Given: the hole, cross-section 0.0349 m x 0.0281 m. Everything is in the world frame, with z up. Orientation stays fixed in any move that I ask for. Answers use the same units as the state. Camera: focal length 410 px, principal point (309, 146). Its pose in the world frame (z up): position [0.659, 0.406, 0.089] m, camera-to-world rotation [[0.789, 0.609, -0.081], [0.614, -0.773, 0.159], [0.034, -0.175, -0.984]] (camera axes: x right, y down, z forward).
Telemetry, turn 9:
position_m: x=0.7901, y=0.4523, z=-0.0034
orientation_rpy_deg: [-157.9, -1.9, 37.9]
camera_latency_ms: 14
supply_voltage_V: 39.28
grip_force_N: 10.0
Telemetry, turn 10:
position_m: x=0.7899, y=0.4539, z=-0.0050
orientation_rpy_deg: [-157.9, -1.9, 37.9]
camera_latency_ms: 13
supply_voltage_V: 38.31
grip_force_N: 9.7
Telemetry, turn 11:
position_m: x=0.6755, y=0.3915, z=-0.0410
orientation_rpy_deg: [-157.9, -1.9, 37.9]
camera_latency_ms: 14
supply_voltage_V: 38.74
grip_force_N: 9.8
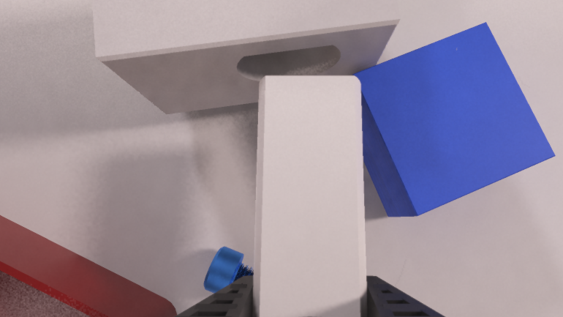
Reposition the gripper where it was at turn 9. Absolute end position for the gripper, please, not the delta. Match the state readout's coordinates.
x=0.7901, y=0.4523, z=-0.0034
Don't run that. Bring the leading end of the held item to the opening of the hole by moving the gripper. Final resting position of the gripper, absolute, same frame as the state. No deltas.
x=0.6640, y=0.3953, z=-0.0470
